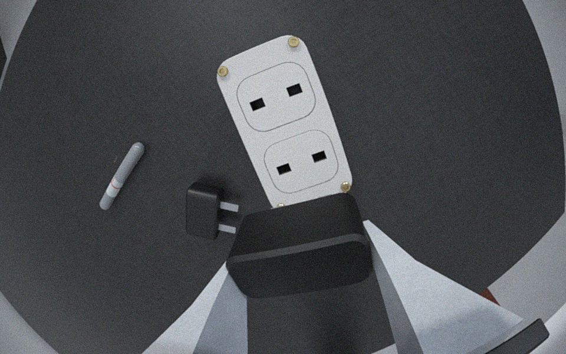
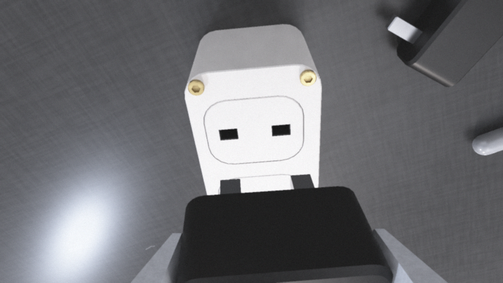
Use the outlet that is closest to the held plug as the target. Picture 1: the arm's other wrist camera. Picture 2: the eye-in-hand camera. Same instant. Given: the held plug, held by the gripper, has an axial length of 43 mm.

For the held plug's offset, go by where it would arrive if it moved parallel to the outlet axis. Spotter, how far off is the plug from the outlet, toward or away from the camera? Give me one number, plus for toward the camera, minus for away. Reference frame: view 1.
-7.6 mm
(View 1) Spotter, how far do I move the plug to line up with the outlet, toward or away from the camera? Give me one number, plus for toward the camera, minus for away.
+7.6 mm
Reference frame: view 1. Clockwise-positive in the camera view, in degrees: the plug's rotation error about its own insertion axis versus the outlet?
4°
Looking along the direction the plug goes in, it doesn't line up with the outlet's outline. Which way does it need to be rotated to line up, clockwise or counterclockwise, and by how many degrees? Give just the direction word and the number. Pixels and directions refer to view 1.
counterclockwise 4
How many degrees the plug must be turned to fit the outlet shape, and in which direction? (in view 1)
4° counterclockwise
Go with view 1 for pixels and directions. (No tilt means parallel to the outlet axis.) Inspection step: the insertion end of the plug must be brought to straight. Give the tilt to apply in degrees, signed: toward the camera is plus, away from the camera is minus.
-4°
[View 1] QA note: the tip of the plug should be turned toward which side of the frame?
Left
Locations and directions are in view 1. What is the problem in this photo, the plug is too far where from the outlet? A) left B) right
A
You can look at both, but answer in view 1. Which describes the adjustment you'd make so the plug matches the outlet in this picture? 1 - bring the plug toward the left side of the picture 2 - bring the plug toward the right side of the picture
2
